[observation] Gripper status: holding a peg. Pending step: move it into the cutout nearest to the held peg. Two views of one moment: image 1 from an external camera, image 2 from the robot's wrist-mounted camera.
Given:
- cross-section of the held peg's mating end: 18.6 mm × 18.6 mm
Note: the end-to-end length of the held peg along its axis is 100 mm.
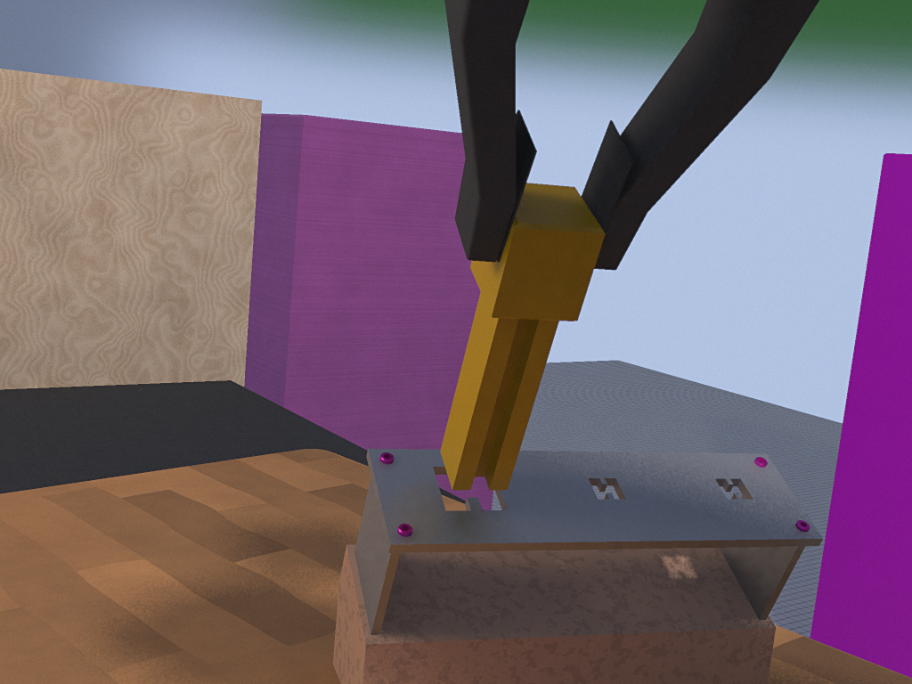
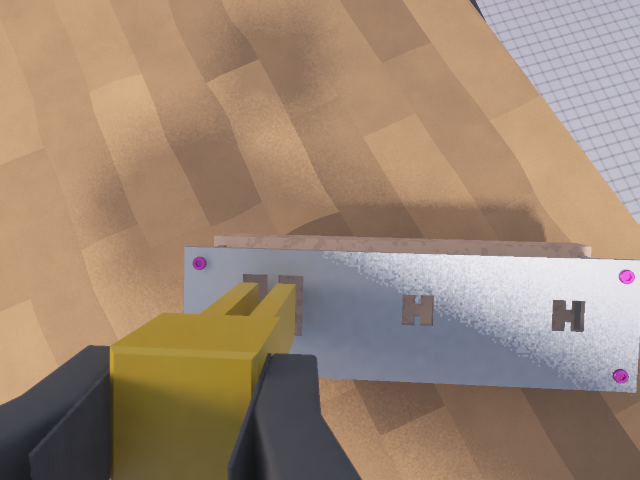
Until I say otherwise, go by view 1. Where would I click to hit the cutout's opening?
[469, 488]
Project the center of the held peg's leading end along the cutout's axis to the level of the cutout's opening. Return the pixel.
[468, 489]
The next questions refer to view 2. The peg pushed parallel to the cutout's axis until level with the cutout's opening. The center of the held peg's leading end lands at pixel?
[270, 306]
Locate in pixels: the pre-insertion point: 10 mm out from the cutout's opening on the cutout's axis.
[268, 310]
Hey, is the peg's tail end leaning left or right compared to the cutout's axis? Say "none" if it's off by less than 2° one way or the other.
none
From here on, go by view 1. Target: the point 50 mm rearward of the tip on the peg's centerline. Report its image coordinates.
[507, 349]
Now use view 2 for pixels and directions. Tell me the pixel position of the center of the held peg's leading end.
[267, 310]
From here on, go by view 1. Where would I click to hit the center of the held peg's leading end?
[472, 473]
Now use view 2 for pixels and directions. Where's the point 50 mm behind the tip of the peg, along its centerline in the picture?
[238, 349]
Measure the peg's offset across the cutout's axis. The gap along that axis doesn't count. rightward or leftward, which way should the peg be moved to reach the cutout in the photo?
rightward
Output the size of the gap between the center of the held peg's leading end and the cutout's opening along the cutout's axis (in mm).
7.1 mm
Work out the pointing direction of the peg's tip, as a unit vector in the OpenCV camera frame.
[0.09, -0.07, 0.99]
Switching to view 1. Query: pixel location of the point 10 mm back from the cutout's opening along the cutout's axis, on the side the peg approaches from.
[476, 465]
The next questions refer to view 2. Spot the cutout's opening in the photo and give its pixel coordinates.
[272, 304]
